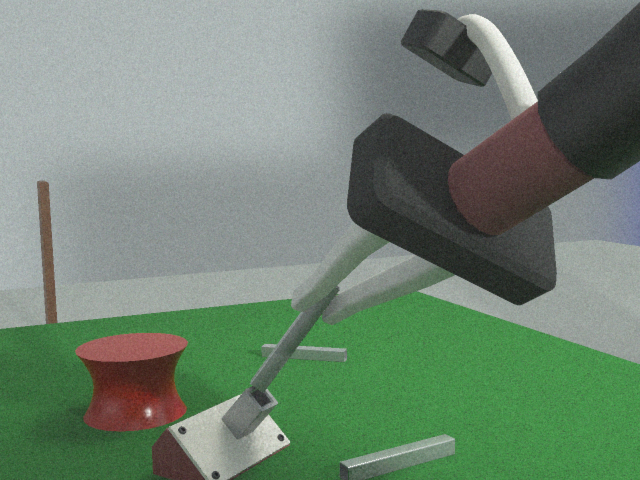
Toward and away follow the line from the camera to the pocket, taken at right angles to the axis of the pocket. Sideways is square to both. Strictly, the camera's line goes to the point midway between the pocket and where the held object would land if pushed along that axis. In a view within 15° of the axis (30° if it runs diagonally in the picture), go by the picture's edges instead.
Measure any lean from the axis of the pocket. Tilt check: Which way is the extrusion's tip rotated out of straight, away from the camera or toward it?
The tip is rotated 21° toward the camera.
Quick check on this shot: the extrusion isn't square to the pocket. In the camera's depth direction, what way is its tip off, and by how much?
Toward the camera, 21°
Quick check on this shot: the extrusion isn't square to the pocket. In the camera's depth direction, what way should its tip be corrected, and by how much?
Away from the camera, 21°
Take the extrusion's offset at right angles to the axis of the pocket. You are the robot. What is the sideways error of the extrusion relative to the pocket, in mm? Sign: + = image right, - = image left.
-6 mm
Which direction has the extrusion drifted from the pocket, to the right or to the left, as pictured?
It has drifted to the left.
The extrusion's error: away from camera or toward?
Away from the camera.
